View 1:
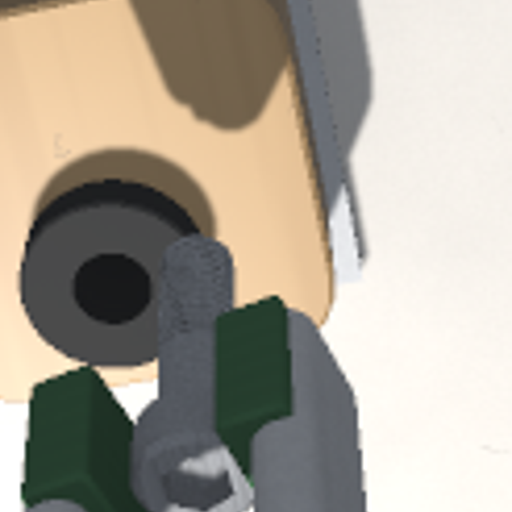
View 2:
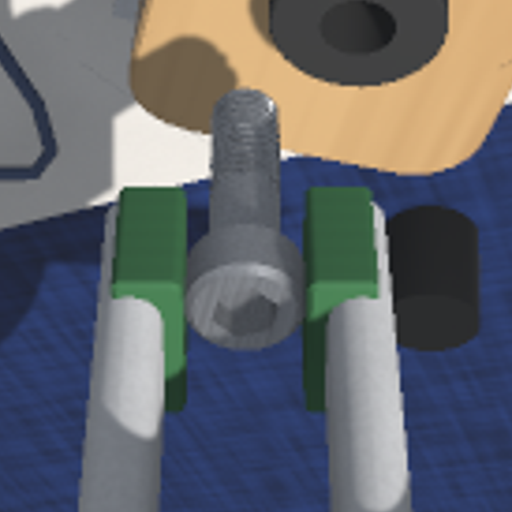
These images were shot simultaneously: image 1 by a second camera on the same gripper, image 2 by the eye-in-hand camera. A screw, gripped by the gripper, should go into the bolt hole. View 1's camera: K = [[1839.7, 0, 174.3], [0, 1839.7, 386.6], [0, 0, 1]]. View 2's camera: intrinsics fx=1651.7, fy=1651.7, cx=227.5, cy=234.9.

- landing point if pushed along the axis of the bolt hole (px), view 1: [199, 218]
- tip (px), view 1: [197, 263]
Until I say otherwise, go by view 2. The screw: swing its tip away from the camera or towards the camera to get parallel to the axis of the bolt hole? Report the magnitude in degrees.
11 degrees towards
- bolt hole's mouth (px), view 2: [357, 27]
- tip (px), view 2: [245, 113]
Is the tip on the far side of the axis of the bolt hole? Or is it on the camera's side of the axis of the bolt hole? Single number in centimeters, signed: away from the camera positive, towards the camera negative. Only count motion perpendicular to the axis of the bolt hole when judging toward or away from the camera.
0.40
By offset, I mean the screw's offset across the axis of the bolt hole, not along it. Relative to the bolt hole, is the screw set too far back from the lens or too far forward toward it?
Too far back from the lens, 4.0 mm.
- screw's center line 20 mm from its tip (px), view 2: [245, 226]
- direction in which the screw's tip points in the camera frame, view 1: [0.01, -0.67, 0.75]
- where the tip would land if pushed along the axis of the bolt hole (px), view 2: [251, 45]
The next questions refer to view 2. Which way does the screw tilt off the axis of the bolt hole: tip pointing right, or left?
left
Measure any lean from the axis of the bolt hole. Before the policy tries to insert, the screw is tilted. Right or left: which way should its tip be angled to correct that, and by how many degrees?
Right, 4 degrees
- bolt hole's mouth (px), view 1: [112, 289]
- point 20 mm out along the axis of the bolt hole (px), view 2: [353, 155]
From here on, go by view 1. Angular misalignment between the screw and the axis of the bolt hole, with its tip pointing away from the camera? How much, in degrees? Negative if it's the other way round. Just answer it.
-11
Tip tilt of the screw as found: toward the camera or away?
As found, the tip is tilted 11° toward the camera.
